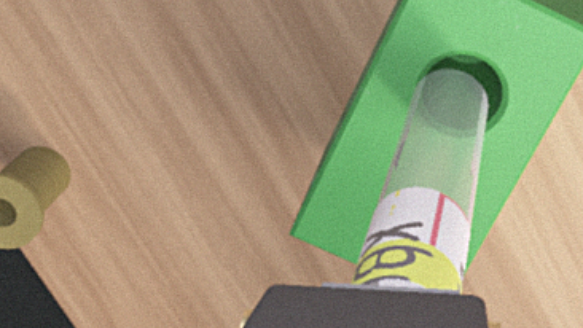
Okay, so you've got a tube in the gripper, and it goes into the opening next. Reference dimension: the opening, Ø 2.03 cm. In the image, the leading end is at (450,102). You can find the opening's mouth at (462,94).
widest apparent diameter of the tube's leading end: 68 px
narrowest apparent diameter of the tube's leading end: 61 px
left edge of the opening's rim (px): (421,89)
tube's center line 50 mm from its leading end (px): (424,210)
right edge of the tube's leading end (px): (484,107)
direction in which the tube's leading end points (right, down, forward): [0.09, -0.38, 0.92]
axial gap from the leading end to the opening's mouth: 1 mm
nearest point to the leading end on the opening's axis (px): (461,95)
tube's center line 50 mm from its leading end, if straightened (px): (436,197)
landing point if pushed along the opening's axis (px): (450,101)
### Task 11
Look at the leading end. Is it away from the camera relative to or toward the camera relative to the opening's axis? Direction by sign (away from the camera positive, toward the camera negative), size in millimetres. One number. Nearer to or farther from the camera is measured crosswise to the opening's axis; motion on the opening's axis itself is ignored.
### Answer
2
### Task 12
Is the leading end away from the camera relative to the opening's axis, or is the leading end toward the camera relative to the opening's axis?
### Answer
away
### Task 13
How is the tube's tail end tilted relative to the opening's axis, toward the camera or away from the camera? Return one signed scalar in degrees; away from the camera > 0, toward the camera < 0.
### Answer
3.6
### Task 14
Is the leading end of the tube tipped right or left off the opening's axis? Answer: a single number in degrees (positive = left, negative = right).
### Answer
-2.3
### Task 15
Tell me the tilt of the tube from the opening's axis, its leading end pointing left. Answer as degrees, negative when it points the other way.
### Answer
-2.3
